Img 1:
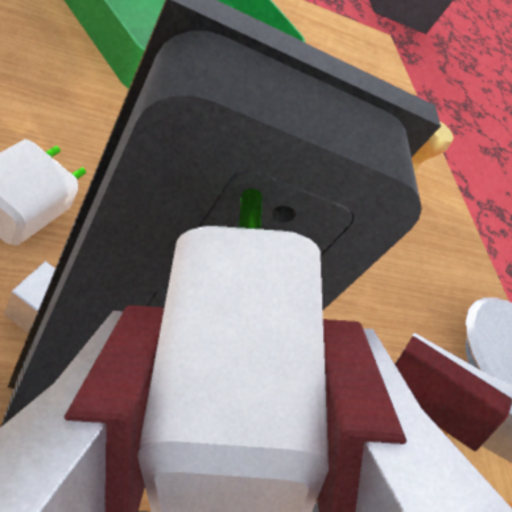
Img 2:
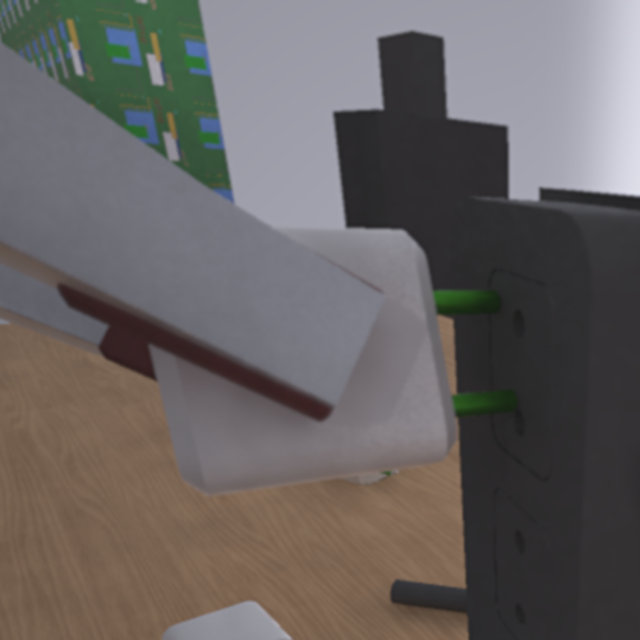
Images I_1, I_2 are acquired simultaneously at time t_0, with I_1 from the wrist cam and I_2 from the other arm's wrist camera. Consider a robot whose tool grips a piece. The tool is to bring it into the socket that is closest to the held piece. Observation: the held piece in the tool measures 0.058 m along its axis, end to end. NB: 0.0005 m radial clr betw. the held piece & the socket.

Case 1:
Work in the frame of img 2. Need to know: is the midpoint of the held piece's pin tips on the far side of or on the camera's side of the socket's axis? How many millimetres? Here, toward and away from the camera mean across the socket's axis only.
Far side, 4.1 mm
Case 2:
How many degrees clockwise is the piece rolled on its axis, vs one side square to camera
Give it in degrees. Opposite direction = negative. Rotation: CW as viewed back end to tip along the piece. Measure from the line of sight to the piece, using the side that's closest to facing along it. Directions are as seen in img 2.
-10
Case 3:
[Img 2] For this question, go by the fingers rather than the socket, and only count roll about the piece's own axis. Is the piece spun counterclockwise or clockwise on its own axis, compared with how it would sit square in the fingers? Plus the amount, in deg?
0 deg
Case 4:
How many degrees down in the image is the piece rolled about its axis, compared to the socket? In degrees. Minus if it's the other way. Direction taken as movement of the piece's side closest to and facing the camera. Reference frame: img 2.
-23
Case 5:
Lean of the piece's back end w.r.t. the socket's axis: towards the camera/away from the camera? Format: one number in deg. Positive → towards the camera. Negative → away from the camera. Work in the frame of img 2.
0
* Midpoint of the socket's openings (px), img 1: (263, 239)
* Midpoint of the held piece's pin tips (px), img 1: (249, 224)
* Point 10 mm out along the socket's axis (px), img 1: (261, 274)
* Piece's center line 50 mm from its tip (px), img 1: (233, 459)
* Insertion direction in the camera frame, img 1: [0.05, -0.71, 0.70]
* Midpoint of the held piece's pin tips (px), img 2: (506, 351)
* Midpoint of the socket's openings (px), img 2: (519, 375)
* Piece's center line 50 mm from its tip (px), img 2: (216, 369)
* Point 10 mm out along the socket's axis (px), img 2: (469, 379)
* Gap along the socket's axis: 0.4 mm
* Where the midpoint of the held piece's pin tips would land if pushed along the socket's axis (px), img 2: (508, 351)
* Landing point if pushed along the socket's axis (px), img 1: (250, 222)
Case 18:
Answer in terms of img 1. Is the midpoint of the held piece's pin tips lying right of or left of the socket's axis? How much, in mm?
Left, 3.2 mm
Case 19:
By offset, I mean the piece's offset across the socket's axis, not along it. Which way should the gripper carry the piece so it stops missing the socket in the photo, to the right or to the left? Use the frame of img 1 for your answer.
It should carry it to the right.
